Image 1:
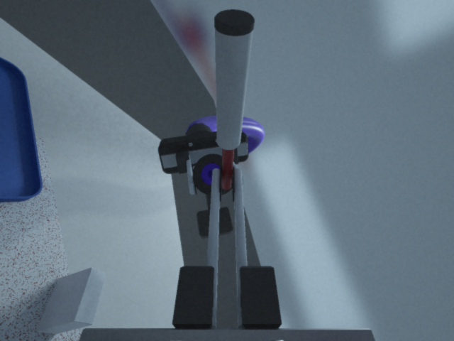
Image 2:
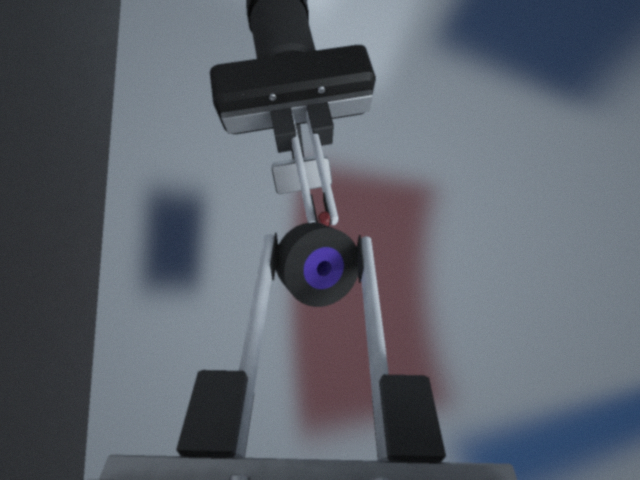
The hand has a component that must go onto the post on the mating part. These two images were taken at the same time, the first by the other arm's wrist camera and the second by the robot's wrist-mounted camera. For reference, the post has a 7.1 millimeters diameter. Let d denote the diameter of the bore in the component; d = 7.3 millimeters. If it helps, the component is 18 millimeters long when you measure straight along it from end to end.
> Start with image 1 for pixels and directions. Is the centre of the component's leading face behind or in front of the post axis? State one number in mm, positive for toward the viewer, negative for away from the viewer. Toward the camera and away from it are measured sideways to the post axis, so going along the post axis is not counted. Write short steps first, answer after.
Image 1: leading end at [211, 173], post at [226, 186]
Image 2: leading end at [310, 258], post at [324, 216]
Let g be the gap along the axis, d the offset away from image 1's camera, and s the offset to the right in image 1
s ≈ -11.9 mm
In image 1 it looks -10.4 mm out along the axis: 0.51 g - 0.86 d - 0.06 s = -10.4
In image 2 it looks -21.4 mm out along the axis: 0.25 g - 0.93 d + 0.25 s = -21.4
Solving: g = 21.2 mm, d = 25.5 mm
=> -25.5
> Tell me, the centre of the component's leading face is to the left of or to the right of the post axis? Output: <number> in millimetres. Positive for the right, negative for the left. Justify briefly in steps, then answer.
Leading end at [211, 173], post at [226, 186]
Gap along the axis ≈ 20.6 mm
Pushed straight on, it lands at [210, 159]
Its miss has a component of 15.4 px to the left
Scale that way ≈ 1.29 px/mm
Offset = 15.4 / 1.29 = 11.9 mm
=> -11.9
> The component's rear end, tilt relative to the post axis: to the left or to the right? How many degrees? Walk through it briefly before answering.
Leading end at [211, 173]
10 mm back along its center line: [215, 175]
If it were straight, that would be at [211, 179]
The difference has a component of 3.3 px to the right
At about 1.08 px/mm, that's 3.3 / 1.08 = 3.1 mm
Its rear end leans asin(3.1 / 10) = 18° that way, so its leading end points to the left
=> Right, 18°
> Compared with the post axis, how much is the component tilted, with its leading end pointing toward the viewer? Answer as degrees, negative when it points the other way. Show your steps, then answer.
Leading end at [211, 173]
10 mm back along its center line: [215, 175]
If it were straight, that would be at [211, 179]
The difference has a component of 3.7 px away from the viewer
At about 0.91 px/mm, that's 3.7 / 0.91 = 4.1 mm
Its rear end leans asin(4.1 / 10) = 24° that way, so its leading end points toward the viewer
=> 24
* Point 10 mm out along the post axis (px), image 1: [226, 193]
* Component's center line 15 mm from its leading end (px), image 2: [321, 266]
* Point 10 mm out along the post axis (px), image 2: [324, 212]
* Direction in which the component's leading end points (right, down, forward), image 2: [-0.38, -0.20, 0.90]
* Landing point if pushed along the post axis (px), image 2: [310, 262]
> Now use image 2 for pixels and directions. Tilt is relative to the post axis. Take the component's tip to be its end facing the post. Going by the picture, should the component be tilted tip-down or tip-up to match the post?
tip-down
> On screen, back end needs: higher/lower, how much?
Higher, 21°
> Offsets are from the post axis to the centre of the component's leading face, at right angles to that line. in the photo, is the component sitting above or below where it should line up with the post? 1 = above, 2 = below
2
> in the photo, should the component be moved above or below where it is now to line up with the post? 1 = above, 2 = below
1
